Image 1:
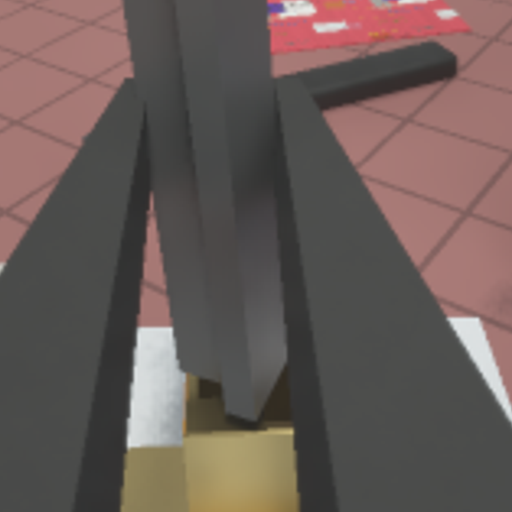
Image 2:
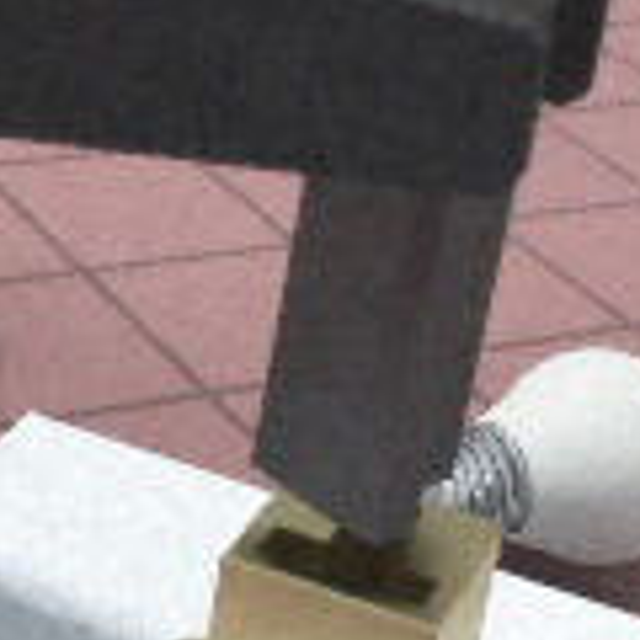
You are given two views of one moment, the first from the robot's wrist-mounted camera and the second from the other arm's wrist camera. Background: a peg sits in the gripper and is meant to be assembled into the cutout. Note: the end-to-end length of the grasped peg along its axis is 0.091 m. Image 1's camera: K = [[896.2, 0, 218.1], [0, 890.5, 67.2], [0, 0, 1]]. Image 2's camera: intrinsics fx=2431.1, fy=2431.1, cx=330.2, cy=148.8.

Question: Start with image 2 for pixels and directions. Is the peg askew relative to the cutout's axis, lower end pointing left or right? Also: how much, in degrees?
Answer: Left, 1 deg
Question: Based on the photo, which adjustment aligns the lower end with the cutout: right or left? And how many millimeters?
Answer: Right, 0.5 mm
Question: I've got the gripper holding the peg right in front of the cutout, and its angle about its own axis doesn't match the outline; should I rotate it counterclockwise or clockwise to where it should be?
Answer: Rotate it 25° counterclockwise.
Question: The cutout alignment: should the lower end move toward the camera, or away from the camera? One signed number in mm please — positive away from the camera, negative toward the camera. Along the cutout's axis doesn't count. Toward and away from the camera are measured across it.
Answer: -2.5
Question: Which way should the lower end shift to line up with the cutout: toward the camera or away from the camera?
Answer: Toward
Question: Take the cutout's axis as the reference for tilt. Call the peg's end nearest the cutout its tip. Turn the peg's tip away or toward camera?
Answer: away
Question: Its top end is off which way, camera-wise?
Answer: Away from the camera.
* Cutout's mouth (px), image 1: [246, 382]
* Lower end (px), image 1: [230, 375]
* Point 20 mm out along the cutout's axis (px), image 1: [242, 282]
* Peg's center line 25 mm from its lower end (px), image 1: [215, 245]
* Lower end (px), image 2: [370, 494]
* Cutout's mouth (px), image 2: [367, 538]
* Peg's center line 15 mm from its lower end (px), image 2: [403, 333]
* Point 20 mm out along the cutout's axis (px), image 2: [408, 325]
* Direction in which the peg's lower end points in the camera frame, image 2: [-0.18, 0.92, 0.34]
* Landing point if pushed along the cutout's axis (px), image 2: [364, 521]
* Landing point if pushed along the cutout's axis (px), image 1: [230, 388]
